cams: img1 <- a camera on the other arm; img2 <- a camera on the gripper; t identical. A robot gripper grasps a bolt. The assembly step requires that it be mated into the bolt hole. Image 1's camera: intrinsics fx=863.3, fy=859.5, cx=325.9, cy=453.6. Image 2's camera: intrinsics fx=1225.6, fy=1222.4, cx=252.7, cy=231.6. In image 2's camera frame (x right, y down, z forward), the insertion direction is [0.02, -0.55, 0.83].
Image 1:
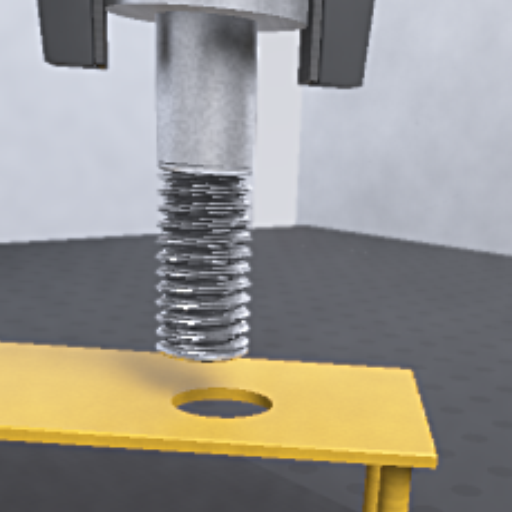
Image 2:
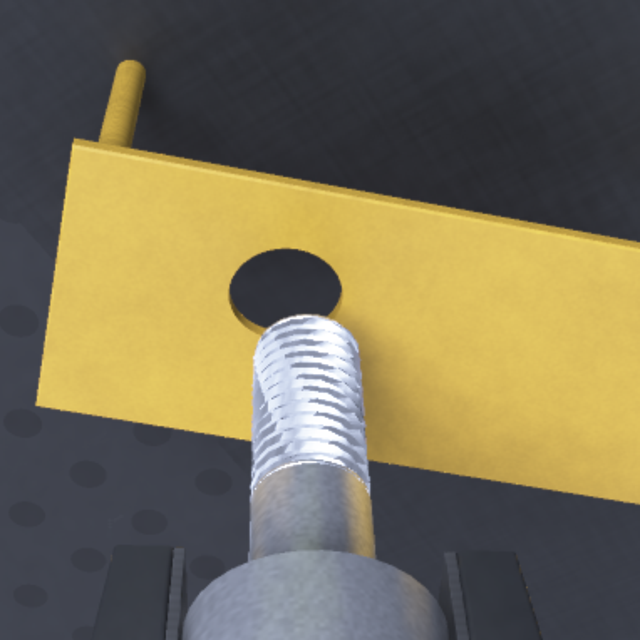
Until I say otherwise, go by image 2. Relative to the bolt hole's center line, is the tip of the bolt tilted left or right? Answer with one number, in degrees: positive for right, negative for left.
0.0

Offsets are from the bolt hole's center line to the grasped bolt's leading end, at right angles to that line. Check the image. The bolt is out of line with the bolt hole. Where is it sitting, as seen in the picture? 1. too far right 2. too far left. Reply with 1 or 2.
1

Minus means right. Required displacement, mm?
3.0 mm

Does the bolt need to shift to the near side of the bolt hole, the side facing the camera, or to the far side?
near

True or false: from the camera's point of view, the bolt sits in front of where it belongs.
False
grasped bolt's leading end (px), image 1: [202, 351]
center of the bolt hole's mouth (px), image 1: [222, 402]
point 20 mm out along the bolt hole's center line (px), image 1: [225, 285]
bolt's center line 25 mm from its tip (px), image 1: [204, 202]
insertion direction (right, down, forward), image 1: [-0.06, 0.93, 0.35]
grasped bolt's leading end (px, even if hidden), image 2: [306, 353]
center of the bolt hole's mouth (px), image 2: [285, 295]
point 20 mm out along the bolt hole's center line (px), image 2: [286, 380]
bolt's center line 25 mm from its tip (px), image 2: [309, 472]
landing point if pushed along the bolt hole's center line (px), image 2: [305, 322]
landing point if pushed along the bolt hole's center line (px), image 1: [201, 393]

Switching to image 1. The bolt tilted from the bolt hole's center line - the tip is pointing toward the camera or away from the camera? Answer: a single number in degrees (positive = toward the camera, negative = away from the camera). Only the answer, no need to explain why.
0.0
